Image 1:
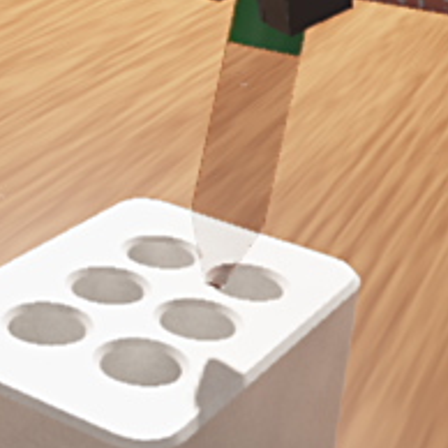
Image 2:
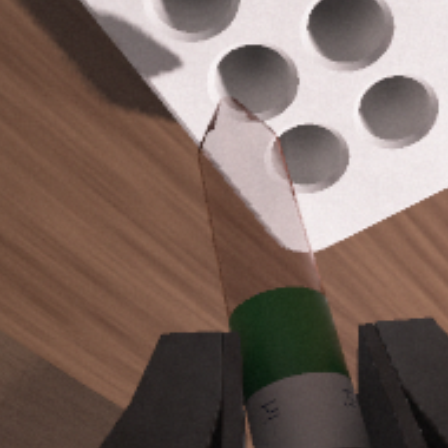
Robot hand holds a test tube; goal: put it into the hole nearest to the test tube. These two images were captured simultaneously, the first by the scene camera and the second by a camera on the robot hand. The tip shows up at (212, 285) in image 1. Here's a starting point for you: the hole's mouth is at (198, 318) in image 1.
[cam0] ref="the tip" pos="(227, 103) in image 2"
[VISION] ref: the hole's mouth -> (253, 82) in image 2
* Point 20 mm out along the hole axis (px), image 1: (208, 226)
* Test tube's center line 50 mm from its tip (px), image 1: (267, 30)
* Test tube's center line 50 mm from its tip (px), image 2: (284, 337)
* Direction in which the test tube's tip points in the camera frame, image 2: [-0.21, -0.77, 0.61]
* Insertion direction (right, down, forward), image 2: [-0.06, -0.63, 0.77]
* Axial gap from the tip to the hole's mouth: 9.9 mm
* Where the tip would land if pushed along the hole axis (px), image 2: (228, 80)
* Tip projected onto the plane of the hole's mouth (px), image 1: (207, 331)
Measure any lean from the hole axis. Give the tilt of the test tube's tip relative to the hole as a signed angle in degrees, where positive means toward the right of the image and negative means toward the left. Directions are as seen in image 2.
-9°
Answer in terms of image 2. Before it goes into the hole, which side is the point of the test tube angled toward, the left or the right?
It's angled toward the left.
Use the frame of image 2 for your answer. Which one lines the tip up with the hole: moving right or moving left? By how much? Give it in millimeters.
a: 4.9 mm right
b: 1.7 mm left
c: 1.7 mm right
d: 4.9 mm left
a
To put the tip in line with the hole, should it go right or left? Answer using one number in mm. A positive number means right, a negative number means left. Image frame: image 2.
4.9
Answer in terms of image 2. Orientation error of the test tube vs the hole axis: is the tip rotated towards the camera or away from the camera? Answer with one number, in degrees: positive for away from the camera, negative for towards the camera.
-12
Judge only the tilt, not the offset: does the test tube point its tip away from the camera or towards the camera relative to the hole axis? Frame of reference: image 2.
Towards
